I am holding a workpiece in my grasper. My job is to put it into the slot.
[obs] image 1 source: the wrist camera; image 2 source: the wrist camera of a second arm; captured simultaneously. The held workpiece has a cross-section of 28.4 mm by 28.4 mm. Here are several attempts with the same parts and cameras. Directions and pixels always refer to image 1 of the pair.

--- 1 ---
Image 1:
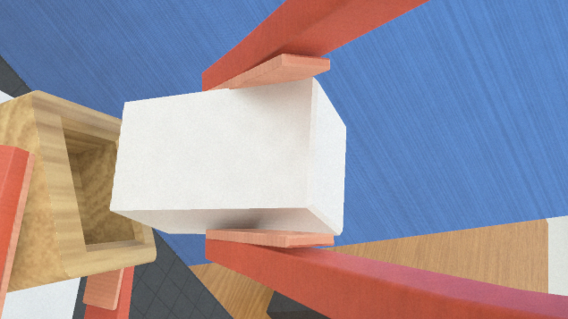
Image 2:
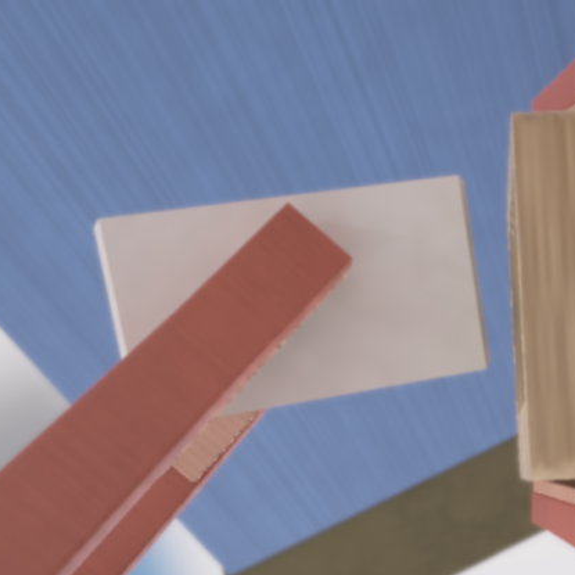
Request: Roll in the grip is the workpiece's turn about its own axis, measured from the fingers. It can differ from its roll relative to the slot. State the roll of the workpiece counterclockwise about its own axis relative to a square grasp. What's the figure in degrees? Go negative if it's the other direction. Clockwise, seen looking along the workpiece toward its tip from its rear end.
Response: -14

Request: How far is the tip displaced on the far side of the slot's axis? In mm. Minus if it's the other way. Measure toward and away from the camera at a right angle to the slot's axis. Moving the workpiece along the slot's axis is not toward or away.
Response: 6.3

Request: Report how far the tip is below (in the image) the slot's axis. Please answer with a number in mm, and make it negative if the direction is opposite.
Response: -1.0

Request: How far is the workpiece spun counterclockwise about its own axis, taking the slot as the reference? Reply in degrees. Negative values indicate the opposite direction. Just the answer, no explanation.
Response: -14

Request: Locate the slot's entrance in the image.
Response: x=107, y=186

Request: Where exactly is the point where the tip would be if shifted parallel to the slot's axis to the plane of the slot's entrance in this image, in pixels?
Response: x=116, y=180

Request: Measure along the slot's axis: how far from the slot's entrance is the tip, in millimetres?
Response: 9.0 mm

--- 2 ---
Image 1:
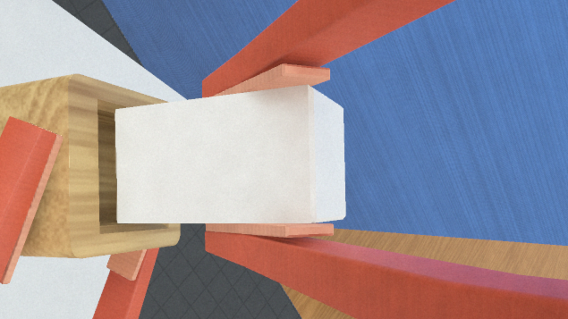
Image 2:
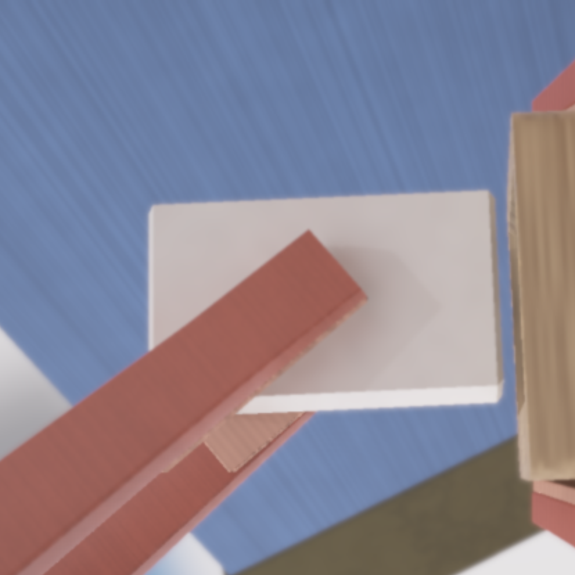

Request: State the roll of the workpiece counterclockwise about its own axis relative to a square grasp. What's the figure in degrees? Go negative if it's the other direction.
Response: 0

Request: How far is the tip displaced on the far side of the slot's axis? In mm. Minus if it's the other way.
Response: 0.0

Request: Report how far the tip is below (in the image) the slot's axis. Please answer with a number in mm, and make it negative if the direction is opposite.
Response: 0.0

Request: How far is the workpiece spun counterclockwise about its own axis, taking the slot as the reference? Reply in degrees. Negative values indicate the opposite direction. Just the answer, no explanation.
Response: 0

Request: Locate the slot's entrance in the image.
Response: x=136, y=169

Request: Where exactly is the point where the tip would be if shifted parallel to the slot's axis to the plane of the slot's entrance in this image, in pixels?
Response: x=136, y=169

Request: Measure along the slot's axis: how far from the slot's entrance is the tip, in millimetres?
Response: 2.7 mm
